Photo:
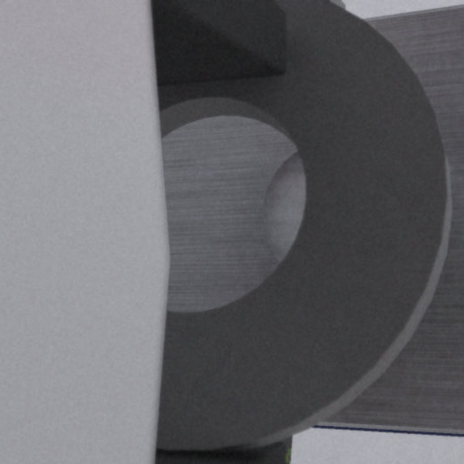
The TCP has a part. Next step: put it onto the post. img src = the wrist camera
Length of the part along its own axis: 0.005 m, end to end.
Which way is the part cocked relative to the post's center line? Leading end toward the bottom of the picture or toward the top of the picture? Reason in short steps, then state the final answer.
Leading end at x=211, y=215
10 mm back along its center line: x=179, y=186
If it were straight, that would be at x=172, y=209
The difference has a component of 24.0 px toward the top of the picture
At about 9.21 px/mm, that's 24.0 / 9.21 = 2.6 mm
Its rear end leans asin(2.6 / 10) = 15° that way, so its leading end points toward the bottom of the picture
So: down
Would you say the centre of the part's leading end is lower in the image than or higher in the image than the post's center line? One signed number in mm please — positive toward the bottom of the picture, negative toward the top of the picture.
3.1
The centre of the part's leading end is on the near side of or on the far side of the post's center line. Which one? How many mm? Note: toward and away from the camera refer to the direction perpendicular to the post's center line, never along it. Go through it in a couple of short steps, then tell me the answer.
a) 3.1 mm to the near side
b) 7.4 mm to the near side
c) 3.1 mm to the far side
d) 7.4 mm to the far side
Leading end at x=211, y=215, post at x=331, y=213
Gap along the axis ≈ 23.2 mm
Pushed straight on, it lands at x=278, y=226
Its miss has a component of 49.5 px to the far side
Scale that way ≈ 6.72 px/mm
Offset = 49.5 / 6.72 = 7.4 mm
So: d
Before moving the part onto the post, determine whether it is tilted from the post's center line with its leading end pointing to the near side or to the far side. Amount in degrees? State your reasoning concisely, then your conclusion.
Leading end at x=211, y=215
10 mm back along its center line: x=179, y=186
If it were straight, that would be at x=172, y=209
The difference has a component of 0.6 px to the near side
At about 8.17 px/mm, that's 0.6 / 8.17 = 0.1 mm
Its rear end leans asin(0.1 / 10) = 1° that way, so its leading end points to the far side
So: 1° to the far side
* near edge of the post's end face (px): x=403, y=226
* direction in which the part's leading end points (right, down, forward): [0.35, 0.27, 0.89]
